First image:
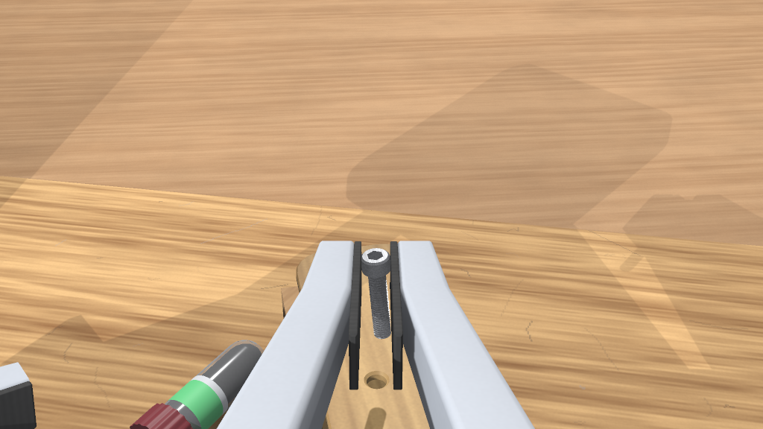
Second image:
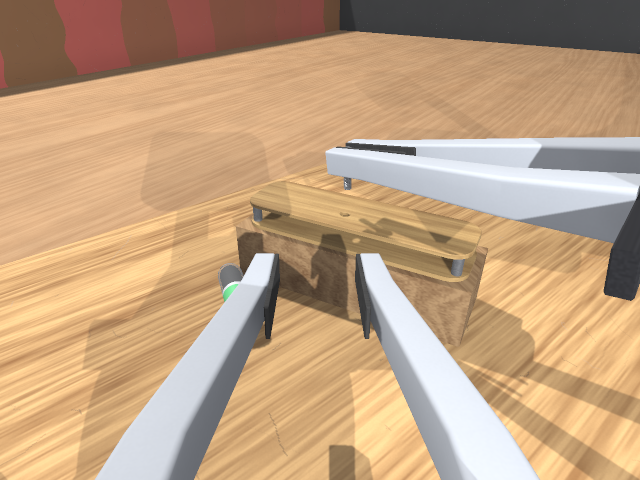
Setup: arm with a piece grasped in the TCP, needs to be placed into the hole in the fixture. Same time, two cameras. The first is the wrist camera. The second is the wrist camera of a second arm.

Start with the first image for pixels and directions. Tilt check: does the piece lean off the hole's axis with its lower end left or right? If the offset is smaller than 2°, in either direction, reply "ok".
right

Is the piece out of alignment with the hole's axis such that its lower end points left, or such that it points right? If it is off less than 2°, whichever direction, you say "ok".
right
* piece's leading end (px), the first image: (382, 333)
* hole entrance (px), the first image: (376, 379)
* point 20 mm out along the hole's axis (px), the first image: (376, 312)
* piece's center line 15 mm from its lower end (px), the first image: (377, 280)
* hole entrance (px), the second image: (345, 213)
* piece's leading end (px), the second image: (347, 188)
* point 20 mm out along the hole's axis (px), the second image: (346, 178)
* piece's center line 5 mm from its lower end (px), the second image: (347, 179)
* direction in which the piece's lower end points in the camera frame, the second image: [0.05, 0.82, 0.57]
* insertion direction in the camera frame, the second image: [0.00, 0.86, 0.52]
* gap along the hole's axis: 1.4 cm
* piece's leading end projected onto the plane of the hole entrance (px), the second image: (346, 213)
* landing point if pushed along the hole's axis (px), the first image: (382, 379)

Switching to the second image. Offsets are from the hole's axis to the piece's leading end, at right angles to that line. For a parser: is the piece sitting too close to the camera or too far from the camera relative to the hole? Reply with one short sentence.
It is too far from the camera.

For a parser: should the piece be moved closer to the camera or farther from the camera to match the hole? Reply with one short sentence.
It should be moved closer to the camera.

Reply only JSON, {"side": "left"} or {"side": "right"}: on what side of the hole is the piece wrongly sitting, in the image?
{"side": "right"}

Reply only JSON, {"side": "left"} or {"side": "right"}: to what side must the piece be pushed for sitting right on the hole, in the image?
{"side": "left"}
